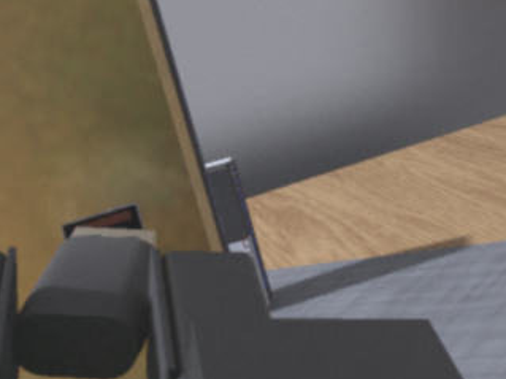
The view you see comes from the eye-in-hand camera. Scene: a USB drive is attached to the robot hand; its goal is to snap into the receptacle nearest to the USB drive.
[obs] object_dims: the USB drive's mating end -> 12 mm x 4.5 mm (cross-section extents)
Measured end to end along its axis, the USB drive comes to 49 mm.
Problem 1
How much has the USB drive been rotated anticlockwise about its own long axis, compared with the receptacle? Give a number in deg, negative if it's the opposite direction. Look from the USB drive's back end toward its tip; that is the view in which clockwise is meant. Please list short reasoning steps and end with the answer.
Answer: Across its tip, its midline runs from (75, 241) to (156, 245)
Matched to the receptacle, that would run from (77, 254) to (154, 232)
So it's rolled about 19° clockwise
=> -19
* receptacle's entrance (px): (102, 229)
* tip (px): (115, 243)
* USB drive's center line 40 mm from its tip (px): (84, 321)
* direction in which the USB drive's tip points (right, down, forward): [0.11, -0.31, 0.94]
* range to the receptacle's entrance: 17.0 cm
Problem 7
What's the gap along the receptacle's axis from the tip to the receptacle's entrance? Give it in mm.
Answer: Unclear when looking along the axis: about 2 to 20 mm. A look from the side would help.
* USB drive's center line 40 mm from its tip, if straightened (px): (84, 321)
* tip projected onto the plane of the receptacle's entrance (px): (122, 227)
